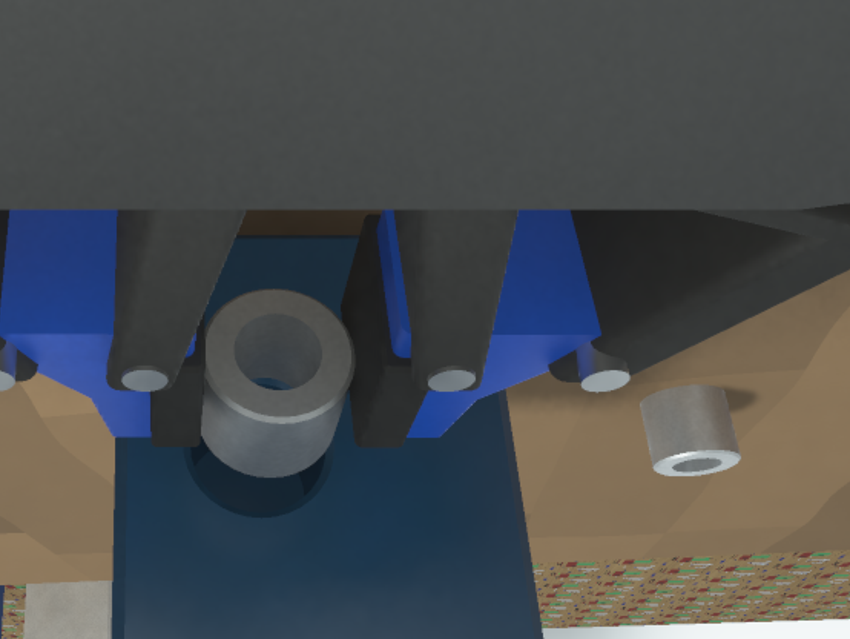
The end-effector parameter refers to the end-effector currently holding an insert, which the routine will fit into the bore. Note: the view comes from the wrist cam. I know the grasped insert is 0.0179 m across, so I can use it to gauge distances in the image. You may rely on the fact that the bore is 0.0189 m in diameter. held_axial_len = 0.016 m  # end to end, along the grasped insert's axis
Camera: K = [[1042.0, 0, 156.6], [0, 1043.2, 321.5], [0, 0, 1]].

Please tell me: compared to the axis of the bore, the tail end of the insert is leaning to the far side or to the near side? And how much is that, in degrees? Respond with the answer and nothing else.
far side, 5°
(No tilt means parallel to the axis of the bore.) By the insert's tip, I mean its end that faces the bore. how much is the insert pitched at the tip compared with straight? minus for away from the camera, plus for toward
+5°
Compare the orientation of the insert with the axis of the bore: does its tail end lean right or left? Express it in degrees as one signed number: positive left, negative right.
1
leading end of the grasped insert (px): (266, 412)
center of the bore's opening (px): (258, 443)
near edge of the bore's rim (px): (242, 507)
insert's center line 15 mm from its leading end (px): (277, 354)
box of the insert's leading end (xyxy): [196, 352, 336, 477]
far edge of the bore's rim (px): (273, 382)
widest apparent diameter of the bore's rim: 137 px
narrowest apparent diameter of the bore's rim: 128 px
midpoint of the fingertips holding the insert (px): (272, 373)
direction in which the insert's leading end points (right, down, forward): [0.00, 0.52, 0.85]
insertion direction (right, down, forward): [0.01, 0.43, 0.90]
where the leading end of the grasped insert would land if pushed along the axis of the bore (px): (258, 444)
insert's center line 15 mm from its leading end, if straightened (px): (277, 366)
